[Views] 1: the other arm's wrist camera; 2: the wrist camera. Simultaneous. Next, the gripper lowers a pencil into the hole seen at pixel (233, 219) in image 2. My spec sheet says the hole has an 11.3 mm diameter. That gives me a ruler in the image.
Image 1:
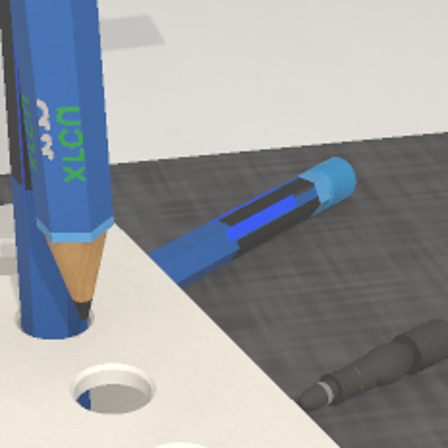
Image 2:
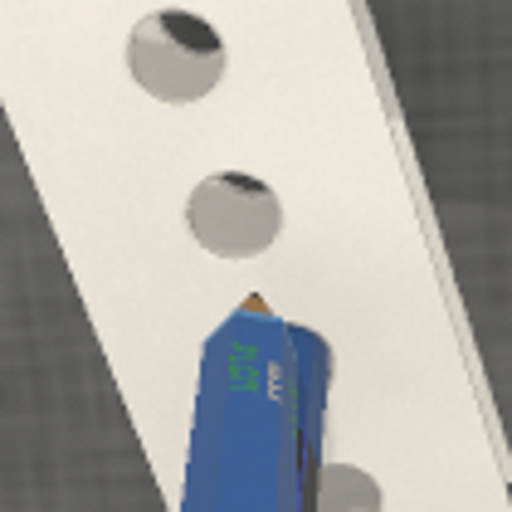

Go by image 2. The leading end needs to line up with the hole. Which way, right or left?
Left
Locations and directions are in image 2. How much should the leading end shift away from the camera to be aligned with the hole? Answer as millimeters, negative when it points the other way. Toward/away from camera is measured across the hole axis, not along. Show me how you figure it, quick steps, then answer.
Image 2: leading end at (254, 295), hole at (233, 219)
Image 1: leading end at (84, 318), hole at (112, 388)
Let g be the gap along the axis, d the offset away from image 2's camera, and s the offset to the right in image 2
s ≈ 4.7 mm
In image 2 it looks 8.2 mm out along the axis: 0.37 g + 0.93 d - 0.03 s = 8.2
In image 1 it looks 10.0 mm out along the axis: 0.82 g + 0.58 d + 0.07 s = 10.0
Solving: g = 7.6 mm, d = 6.0 mm
So: -6.0
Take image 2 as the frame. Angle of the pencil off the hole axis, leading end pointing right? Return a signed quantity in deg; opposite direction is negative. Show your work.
Leading end at (254, 295)
30 mm back along its center line: (246, 416)
If it were straight, that would be at (228, 416)
The difference has a component of 16.9 px right
At about 9.96 px/mm, that's 16.9 / 9.96 = 1.7 mm
Its back end leans asin(1.7 / 30) = 3° that way, so its leading end points left
So: -3
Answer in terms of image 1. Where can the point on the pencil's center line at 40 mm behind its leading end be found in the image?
(56, 36)
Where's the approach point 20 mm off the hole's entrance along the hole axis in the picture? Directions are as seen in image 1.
(111, 264)
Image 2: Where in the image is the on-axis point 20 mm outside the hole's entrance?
(215, 283)
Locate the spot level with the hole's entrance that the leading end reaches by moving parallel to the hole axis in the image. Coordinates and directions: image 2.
(260, 270)
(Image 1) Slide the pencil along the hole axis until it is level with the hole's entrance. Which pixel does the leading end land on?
(85, 363)
